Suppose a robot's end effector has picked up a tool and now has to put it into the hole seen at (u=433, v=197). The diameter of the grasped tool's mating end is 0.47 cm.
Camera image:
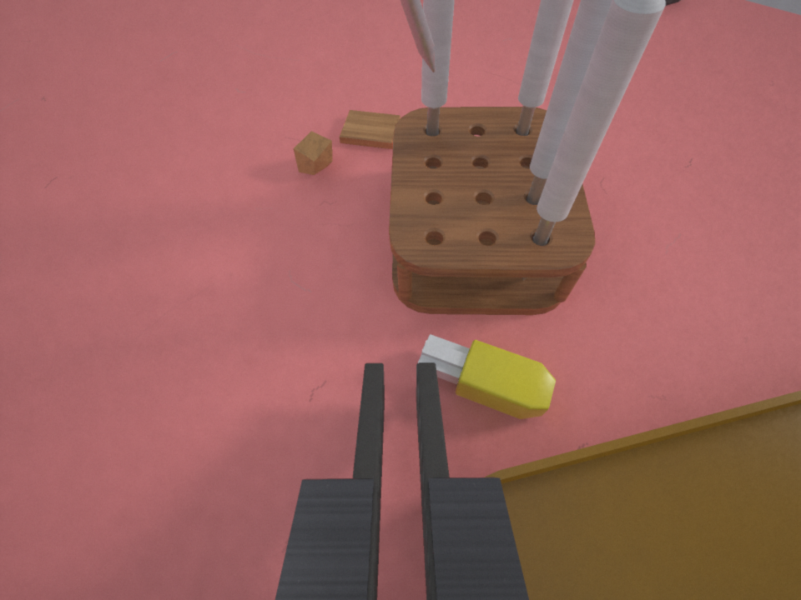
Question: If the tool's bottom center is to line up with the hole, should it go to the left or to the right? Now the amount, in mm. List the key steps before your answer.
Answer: Bottom at [433, 71], hole at [433, 197]
Gap along the axis ≈ 41.1 mm
Pushed straight in, it lands at [429, 176]
Its miss has a component of 5.7 px to the left
Scale that way ≈ 2.72 px/mm
Offset = 5.7 / 2.72 = 2.1 mm
=> 2.1 mm right
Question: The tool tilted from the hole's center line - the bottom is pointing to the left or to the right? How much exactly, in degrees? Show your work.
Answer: Bottom at [433, 71]
10 mm back along its center line: [422, 38]
If it were straight, that would be at [435, 36]
The difference has a component of 12.4 px to the left
At about 3.67 px/mm, that's 12.4 / 3.67 = 3.4 mm
Its top leans asin(3.4 / 10) = 20° that way, so its bottom points to the right
=> 20° right
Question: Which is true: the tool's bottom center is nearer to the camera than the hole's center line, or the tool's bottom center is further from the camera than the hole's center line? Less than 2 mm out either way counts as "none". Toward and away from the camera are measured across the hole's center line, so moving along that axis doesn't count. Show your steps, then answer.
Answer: Bottom at [433, 71], hole at [433, 197]
Gap along the axis ≈ 41.1 mm
Pushed straight in, it lands at [429, 176]
Its miss has a component of 20.8 px further from the camera
Scale that way ≈ 2.01 px/mm
Offset = 20.8 / 2.01 = 10.3 mm
=> Further
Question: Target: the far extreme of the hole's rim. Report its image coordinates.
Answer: [434, 190]
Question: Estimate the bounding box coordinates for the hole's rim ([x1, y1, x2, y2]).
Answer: [425, 190, 442, 203]
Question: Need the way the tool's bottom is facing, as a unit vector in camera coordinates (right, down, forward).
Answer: [0.36, 0.48, 0.80]
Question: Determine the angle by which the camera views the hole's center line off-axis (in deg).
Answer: 43
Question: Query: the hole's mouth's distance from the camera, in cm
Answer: 16.2 cm
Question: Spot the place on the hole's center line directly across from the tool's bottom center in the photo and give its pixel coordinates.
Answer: [440, 94]
